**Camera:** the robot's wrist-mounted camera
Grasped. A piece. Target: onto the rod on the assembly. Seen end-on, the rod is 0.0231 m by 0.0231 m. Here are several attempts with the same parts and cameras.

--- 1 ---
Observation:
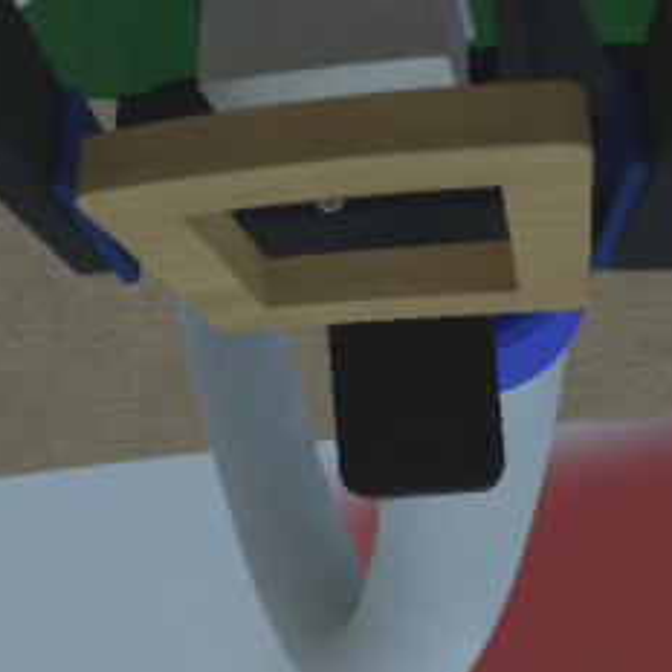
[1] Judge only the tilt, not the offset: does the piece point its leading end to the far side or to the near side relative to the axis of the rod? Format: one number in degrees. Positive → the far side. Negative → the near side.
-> 0

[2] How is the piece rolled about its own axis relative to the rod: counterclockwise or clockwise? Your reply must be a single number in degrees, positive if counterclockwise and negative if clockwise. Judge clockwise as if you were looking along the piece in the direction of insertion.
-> 0

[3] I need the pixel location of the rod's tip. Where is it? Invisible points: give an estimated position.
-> (345, 124)

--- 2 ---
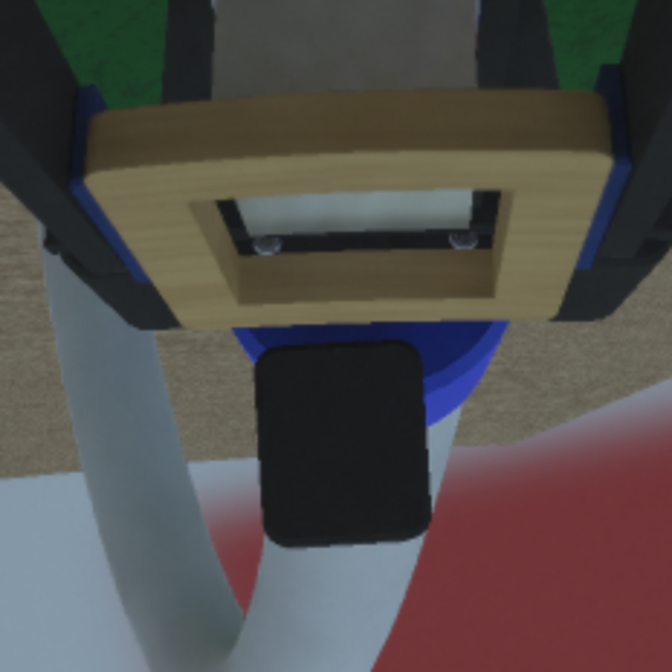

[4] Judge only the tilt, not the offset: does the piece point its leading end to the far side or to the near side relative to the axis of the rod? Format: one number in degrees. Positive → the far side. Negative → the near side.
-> 0

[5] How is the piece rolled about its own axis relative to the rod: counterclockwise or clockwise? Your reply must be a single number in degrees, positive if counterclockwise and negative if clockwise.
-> 0

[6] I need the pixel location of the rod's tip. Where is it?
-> (352, 184)

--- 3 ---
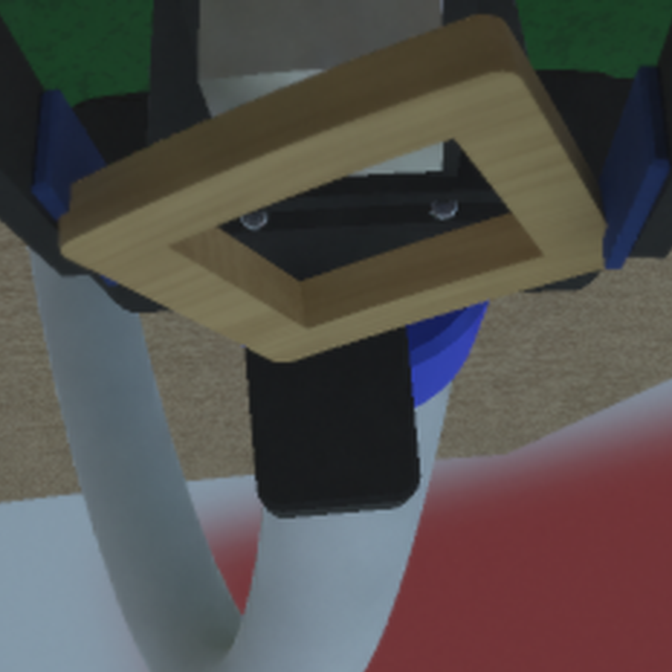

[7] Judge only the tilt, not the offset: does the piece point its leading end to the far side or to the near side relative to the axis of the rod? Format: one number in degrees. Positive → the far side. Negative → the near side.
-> 3

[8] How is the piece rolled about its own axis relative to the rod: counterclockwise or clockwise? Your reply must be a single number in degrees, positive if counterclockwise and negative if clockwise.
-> 21

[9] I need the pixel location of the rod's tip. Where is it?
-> (330, 127)

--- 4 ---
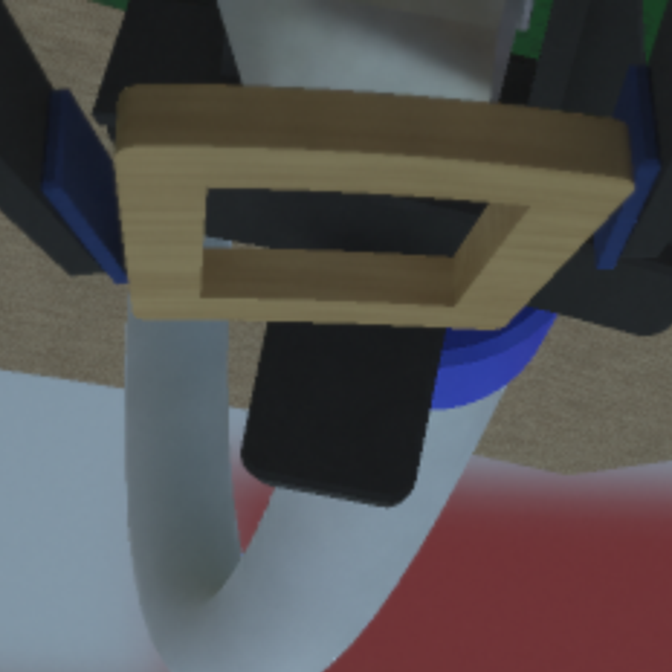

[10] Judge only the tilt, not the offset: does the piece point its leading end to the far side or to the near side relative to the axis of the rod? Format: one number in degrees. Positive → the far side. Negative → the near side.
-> 3

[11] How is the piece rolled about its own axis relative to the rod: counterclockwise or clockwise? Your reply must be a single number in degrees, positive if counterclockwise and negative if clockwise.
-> -12

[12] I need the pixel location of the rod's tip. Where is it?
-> (359, 75)

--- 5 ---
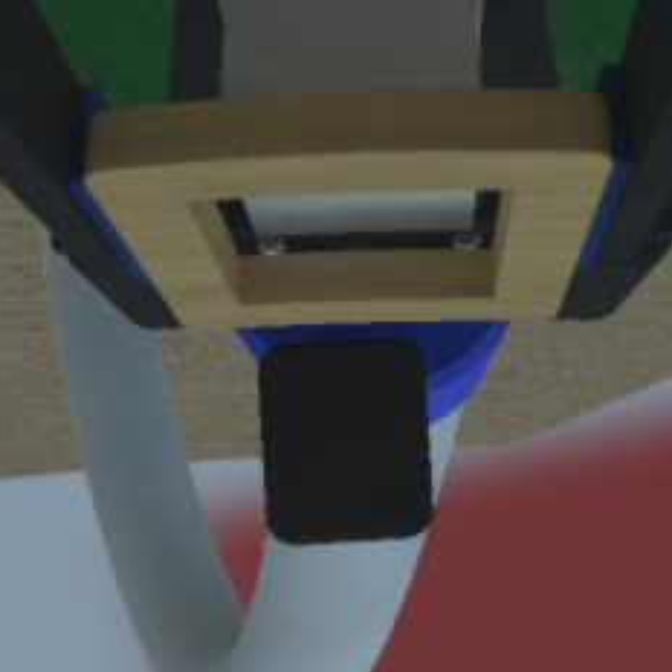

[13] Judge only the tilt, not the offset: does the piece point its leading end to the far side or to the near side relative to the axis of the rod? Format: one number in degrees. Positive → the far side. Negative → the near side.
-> 0

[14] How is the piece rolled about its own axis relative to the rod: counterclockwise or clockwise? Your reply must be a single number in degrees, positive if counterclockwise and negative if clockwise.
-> 0

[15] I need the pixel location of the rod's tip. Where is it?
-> (357, 186)

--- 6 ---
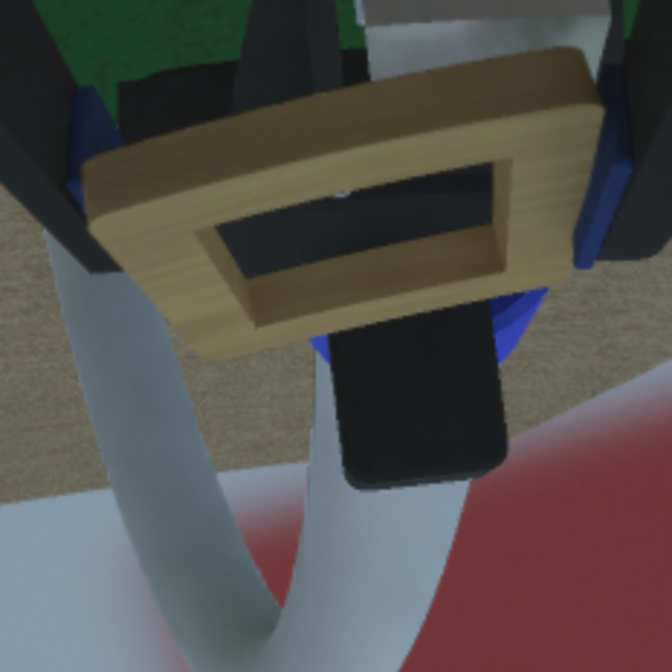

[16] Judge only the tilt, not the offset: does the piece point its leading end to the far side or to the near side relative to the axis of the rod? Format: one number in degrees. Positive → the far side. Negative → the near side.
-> 0

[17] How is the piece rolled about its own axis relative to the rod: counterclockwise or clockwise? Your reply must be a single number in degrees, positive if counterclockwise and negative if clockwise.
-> 2

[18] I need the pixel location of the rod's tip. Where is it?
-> (484, 80)

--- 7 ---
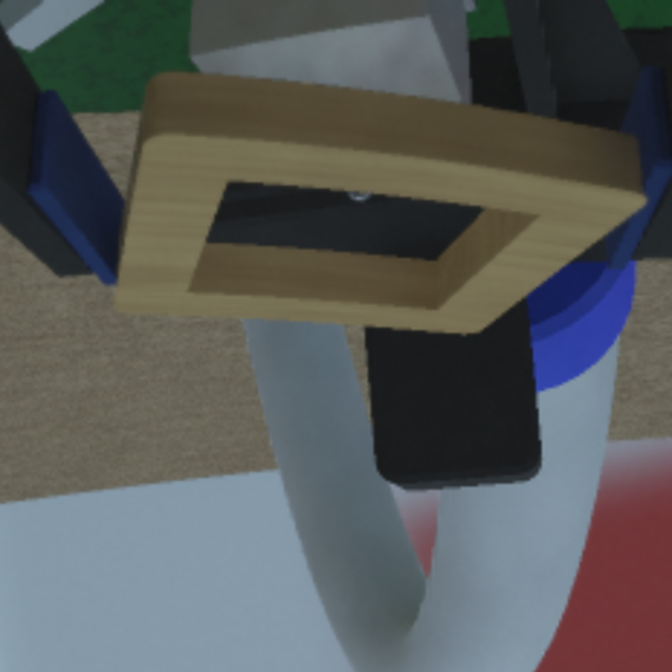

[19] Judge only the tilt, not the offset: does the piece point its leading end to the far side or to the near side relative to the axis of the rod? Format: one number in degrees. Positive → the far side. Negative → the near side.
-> 0

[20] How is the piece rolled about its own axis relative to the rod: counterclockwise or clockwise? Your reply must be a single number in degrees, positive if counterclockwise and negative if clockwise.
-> -31

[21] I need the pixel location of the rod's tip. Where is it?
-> (340, 92)

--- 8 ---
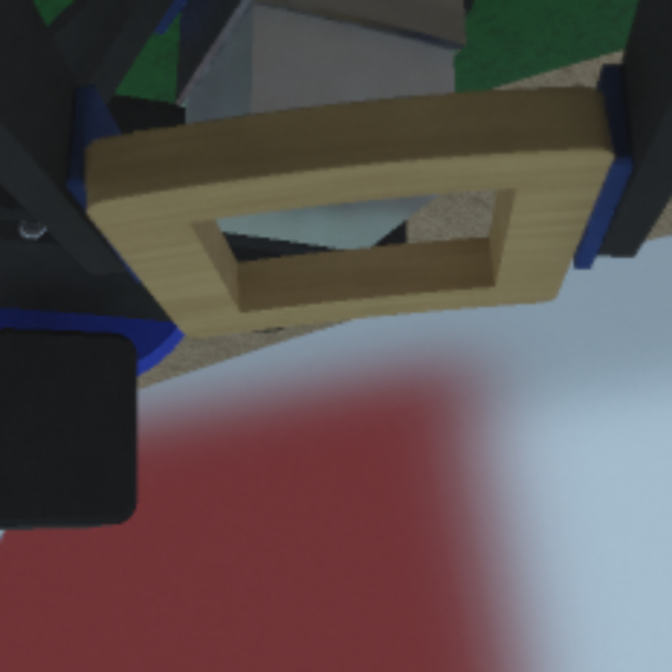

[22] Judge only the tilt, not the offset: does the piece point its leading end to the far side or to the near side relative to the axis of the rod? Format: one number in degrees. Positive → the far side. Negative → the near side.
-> -2

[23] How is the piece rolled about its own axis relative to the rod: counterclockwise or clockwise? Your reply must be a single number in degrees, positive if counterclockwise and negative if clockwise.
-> 29

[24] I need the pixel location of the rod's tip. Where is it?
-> (313, 201)
